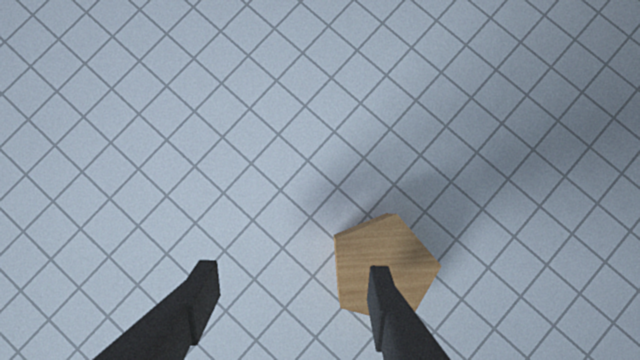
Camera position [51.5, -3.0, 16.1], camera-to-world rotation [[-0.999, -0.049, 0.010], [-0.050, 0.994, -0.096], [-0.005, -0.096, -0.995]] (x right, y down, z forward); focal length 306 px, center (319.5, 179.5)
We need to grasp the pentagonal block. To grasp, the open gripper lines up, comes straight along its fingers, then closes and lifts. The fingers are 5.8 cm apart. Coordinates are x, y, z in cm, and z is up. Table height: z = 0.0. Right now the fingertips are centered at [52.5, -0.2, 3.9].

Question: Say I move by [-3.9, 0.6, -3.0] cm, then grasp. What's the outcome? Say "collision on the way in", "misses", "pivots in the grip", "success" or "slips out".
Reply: success

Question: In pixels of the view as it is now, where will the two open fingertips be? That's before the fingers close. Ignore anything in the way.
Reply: [318, 282] and [438, 286]

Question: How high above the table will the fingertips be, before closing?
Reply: 0.8 cm

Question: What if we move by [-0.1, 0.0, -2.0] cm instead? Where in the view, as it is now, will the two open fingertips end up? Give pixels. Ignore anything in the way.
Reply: [235, 268] and [362, 272]

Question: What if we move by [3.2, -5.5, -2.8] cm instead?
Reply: [182, 150] and [298, 153]

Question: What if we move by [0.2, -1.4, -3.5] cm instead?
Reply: [239, 233] and [353, 237]
